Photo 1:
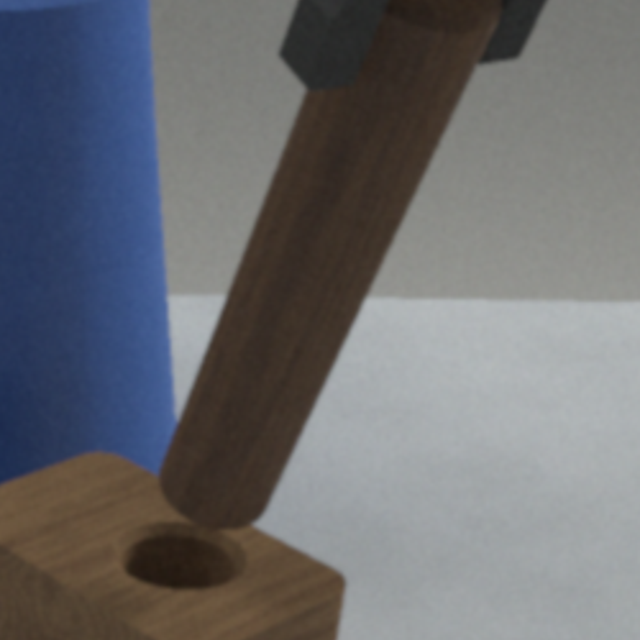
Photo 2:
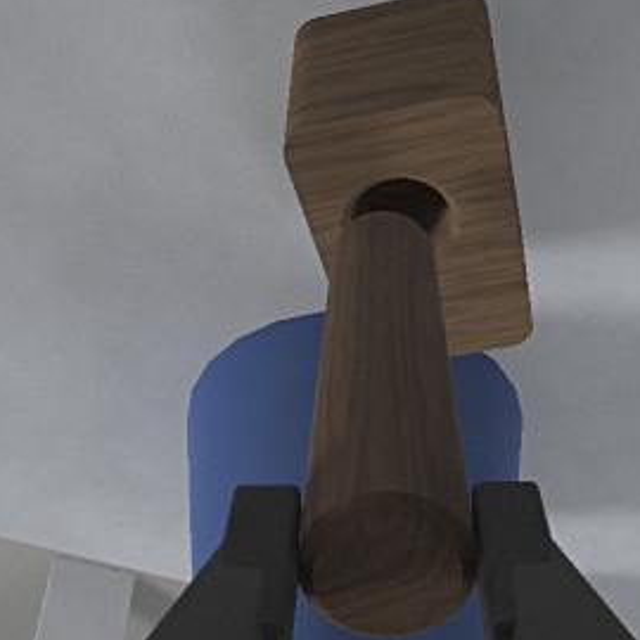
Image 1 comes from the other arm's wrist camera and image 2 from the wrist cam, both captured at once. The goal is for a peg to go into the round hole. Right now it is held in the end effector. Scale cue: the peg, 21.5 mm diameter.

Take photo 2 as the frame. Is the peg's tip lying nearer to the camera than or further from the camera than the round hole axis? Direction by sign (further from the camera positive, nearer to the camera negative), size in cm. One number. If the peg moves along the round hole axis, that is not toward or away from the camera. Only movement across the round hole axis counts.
-0.27
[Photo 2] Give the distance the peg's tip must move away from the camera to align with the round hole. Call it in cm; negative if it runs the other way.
0.27
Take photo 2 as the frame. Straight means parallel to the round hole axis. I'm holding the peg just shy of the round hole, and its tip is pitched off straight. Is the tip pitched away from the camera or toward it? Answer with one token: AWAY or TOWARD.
AWAY
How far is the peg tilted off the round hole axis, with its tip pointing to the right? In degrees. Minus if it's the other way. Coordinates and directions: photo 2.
-1
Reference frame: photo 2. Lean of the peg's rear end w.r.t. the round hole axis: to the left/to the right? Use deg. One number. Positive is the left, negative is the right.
-1
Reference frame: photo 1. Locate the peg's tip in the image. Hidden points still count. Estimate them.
(210, 493)
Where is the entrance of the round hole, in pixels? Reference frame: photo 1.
(179, 555)
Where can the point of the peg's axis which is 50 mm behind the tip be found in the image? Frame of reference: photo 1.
(295, 296)
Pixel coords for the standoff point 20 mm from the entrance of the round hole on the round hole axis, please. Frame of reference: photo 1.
(188, 463)
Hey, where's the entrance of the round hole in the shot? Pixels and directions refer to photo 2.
(401, 226)
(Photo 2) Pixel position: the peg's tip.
(383, 259)
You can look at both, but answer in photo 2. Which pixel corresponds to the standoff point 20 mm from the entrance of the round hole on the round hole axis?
(402, 288)
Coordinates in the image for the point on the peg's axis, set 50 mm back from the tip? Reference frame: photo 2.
(384, 359)
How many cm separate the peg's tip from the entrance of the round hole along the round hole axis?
1.39 cm
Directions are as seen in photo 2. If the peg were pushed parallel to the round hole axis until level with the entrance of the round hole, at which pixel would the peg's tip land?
(383, 216)
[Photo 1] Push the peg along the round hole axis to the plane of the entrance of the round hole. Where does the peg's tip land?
(203, 557)
